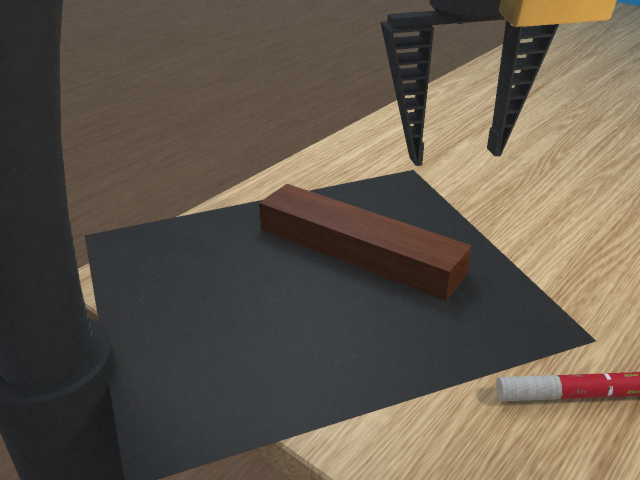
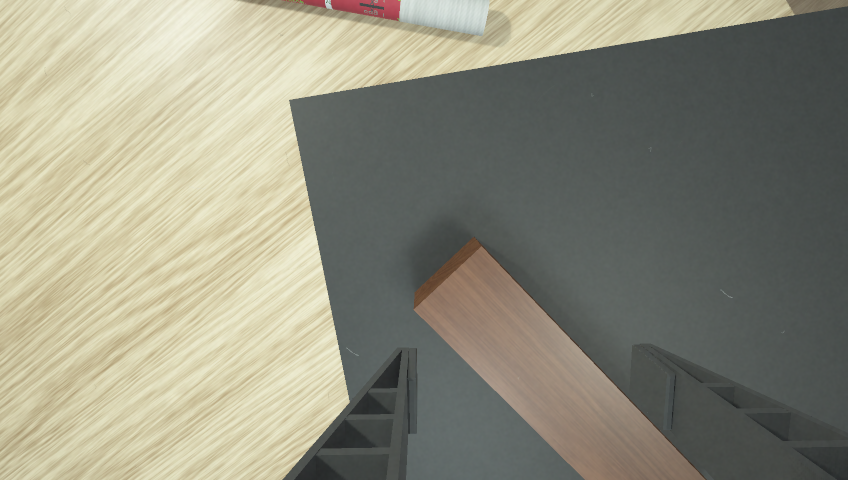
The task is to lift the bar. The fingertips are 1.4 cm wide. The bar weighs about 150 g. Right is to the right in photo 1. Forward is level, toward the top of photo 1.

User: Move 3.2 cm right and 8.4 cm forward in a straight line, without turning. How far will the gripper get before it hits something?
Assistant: All the way
